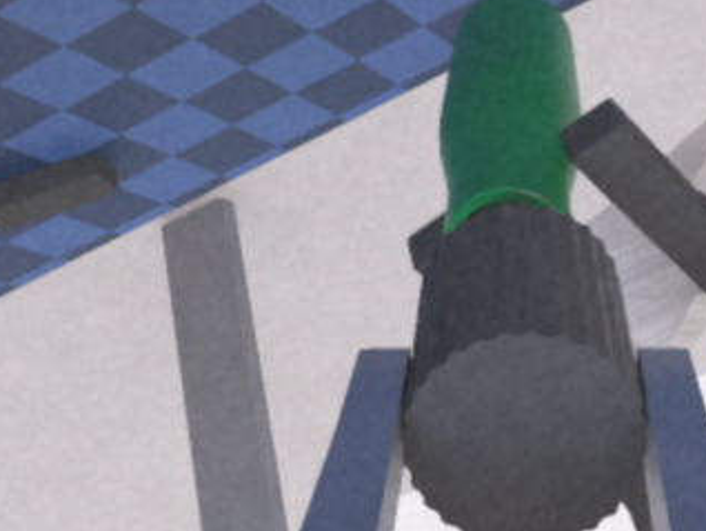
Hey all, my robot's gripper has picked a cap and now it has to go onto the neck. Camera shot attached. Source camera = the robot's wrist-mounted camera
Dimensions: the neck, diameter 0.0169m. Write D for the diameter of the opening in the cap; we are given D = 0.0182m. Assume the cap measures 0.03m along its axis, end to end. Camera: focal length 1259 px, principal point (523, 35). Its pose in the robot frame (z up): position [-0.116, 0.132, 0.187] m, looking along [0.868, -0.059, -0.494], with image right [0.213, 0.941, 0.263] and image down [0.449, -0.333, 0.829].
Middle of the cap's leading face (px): (520, 295)
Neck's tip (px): (507, 250)
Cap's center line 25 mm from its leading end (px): (524, 416)
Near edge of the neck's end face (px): (508, 188)
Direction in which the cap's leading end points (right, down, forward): [-0.02, -0.28, 0.96]
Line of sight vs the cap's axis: 28°
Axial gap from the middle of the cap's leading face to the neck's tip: 12 mm
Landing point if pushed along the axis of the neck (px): (520, 250)
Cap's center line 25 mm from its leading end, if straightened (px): (519, 417)

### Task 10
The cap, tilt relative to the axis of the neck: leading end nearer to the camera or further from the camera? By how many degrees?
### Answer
0°

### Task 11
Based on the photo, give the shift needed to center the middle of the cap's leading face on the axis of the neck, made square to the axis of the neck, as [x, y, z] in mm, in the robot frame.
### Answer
[-0.4, -1.5, -0.4]

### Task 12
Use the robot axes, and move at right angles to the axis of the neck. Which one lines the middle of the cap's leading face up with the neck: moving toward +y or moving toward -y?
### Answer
-y

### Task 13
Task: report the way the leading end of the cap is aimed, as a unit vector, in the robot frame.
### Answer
[0.71, 0.02, -0.71]
